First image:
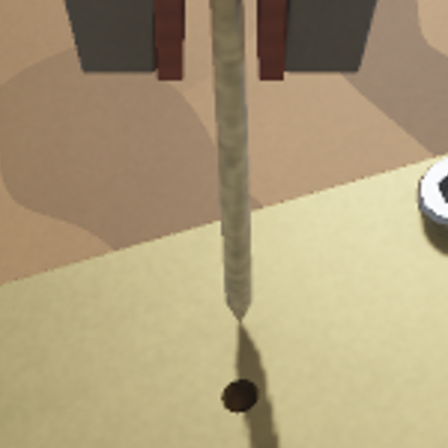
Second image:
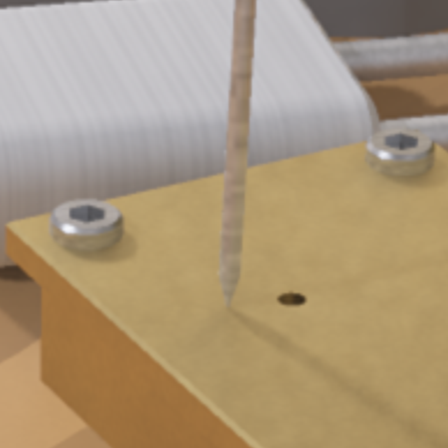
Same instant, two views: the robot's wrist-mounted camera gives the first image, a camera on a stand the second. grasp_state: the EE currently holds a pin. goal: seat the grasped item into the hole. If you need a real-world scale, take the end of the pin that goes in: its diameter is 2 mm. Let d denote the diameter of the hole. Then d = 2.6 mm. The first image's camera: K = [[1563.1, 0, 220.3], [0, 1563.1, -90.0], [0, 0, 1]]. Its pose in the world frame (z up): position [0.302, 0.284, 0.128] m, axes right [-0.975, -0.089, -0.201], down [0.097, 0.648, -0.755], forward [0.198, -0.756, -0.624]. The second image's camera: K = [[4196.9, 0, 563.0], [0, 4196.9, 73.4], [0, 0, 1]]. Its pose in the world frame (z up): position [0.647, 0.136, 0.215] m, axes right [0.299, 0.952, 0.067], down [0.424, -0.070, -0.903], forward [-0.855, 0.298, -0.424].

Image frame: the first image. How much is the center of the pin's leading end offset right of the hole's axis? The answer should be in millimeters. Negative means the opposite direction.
+2
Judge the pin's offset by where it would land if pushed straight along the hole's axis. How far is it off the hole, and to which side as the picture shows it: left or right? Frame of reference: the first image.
2 mm to the right
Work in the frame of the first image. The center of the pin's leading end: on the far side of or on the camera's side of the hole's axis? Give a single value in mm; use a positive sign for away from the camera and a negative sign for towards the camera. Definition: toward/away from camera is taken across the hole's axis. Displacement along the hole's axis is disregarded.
+6
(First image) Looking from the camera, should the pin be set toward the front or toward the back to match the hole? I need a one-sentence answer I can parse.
It should be set toward the front.
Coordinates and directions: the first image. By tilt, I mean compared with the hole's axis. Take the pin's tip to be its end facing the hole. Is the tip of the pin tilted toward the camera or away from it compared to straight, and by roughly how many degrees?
Away from the camera, 7°
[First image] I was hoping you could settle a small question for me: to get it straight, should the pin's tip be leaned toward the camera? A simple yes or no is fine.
Yes
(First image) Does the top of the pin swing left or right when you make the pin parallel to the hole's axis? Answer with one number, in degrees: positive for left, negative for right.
+8
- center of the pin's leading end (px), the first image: [239, 320]
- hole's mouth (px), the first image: [240, 395]
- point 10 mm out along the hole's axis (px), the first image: [210, 309]
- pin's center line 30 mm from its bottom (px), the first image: [228, 47]
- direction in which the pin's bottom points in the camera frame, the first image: [0.03, 0.72, 0.70]
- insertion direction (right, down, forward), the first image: [0.20, 0.76, 0.62]
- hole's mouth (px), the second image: [292, 299]
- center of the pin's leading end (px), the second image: [227, 306]
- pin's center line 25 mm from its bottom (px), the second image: [243, 35]
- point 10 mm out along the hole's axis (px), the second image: [296, 200]
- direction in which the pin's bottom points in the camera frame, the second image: [-0.08, 0.97, 0.25]
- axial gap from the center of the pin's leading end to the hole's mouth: 0 mm
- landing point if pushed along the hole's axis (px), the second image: [227, 307]
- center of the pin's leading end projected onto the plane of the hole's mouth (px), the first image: [240, 322]
